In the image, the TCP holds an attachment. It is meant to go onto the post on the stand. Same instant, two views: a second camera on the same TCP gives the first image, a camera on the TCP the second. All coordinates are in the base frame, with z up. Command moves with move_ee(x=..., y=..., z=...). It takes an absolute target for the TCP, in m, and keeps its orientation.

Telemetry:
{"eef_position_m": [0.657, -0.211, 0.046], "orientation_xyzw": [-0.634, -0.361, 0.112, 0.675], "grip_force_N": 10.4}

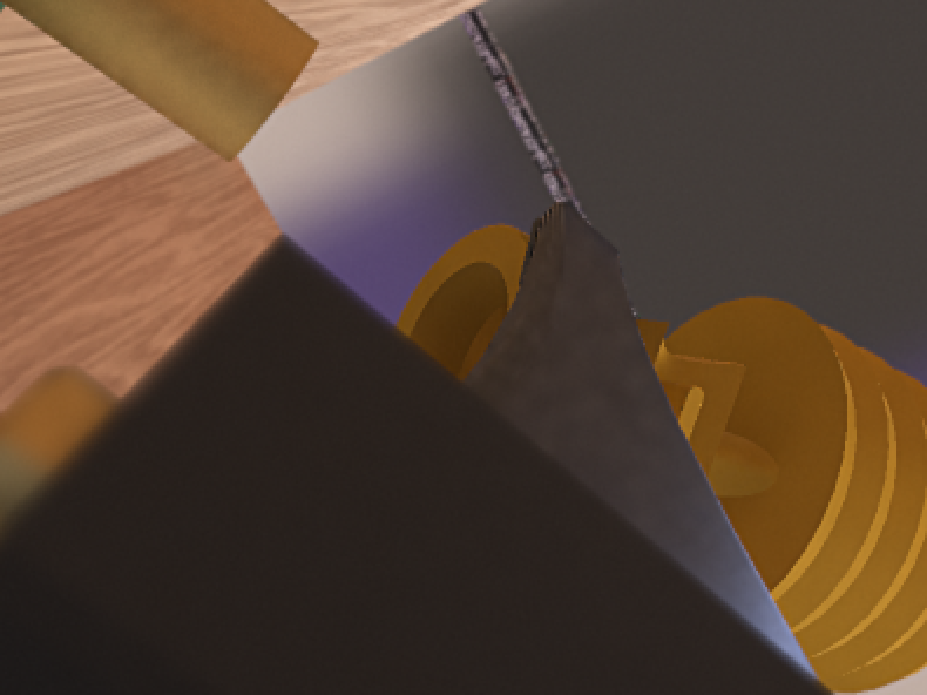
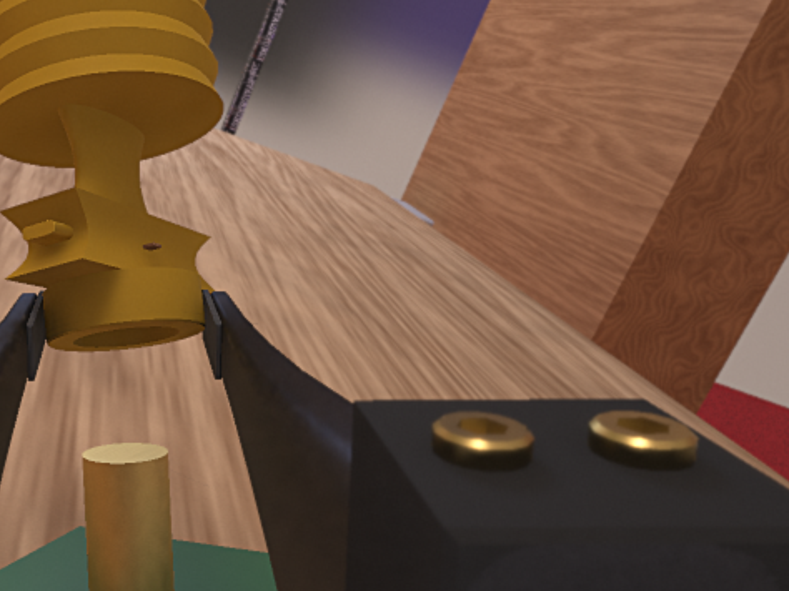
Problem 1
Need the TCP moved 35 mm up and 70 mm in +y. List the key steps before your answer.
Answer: Now at [0.657, -0.211, 0.046]
Move by [0.000, 0.070, 0.035]
x: 0.657 + 0.000 = 0.657
y: -0.211 + 0.070 = -0.141
z: 0.046 + 0.035 = 0.081
Final answer: move_ee(x=0.657, y=-0.141, z=0.081)
